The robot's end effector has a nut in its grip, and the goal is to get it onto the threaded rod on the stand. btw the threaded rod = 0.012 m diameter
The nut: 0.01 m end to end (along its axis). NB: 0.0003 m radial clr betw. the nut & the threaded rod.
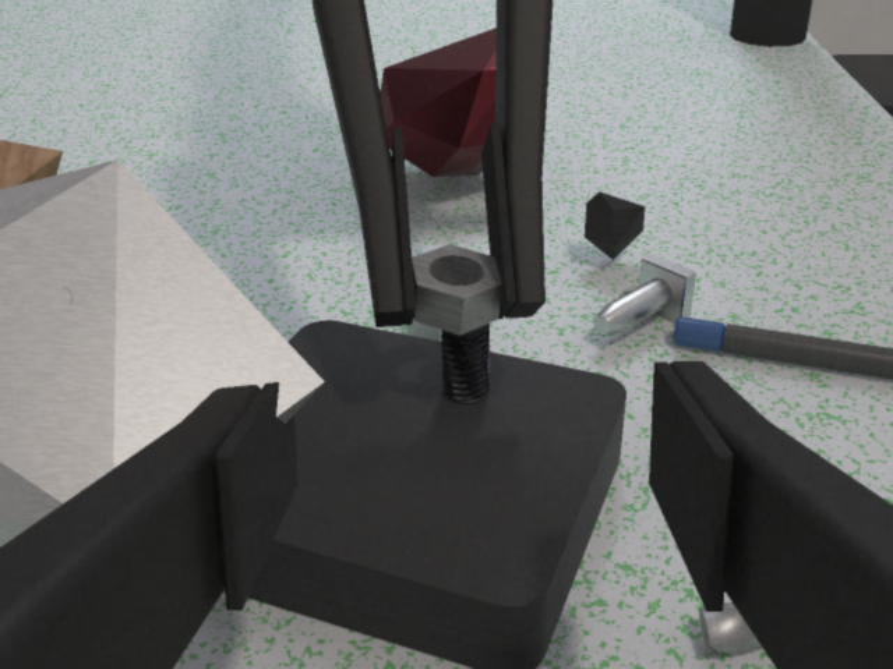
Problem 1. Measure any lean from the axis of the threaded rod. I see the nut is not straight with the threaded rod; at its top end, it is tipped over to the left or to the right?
It is tipped to the right.
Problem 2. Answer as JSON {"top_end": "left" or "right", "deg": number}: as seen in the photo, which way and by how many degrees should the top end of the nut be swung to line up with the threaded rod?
{"top_end": "left", "deg": 5.3}
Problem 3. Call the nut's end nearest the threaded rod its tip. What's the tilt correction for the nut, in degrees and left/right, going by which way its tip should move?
5.3° right
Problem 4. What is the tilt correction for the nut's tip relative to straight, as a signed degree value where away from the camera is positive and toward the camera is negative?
-4.7°
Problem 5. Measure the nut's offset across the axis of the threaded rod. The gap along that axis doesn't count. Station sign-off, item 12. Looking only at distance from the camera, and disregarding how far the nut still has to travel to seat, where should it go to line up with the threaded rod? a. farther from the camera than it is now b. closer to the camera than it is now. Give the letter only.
a
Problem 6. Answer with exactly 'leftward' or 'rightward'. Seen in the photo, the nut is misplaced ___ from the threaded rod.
leftward
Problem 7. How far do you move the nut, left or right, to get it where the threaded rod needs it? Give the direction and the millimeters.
3 mm right
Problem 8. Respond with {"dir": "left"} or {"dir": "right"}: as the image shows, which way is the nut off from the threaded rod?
{"dir": "left"}
